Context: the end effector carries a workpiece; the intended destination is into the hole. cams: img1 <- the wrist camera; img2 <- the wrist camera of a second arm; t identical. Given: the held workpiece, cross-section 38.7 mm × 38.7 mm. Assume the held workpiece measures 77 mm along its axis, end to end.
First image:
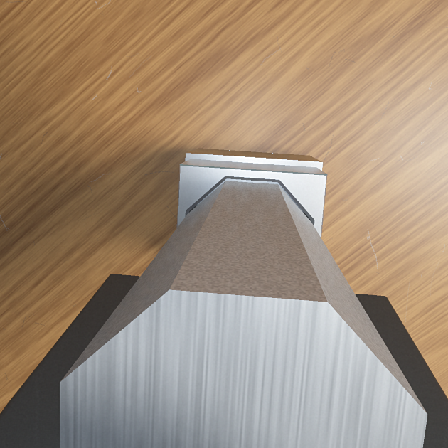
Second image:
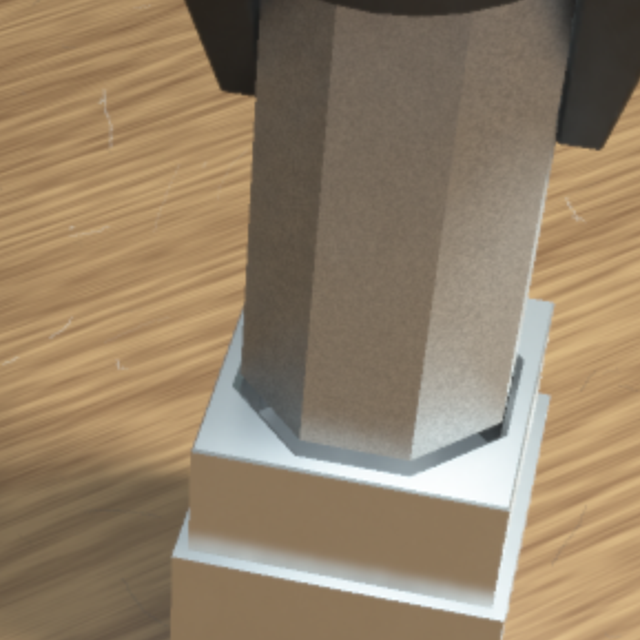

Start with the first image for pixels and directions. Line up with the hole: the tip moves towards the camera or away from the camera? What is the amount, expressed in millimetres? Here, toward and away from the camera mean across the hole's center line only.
0 mm
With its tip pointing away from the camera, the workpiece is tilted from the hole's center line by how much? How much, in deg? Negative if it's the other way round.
0
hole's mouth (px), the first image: [247, 241]
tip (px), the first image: [247, 243]
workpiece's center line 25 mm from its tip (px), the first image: [246, 274]
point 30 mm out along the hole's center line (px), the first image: [245, 278]
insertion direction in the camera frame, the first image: [0.05, -0.13, 0.99]
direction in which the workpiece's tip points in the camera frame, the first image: [0.04, -0.13, 0.99]
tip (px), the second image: [380, 361]
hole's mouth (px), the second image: [379, 372]
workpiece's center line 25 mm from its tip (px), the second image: [396, 227]
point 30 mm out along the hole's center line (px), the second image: [397, 211]
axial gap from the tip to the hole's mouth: 2 mm
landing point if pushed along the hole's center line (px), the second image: [378, 373]
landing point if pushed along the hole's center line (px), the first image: [247, 241]
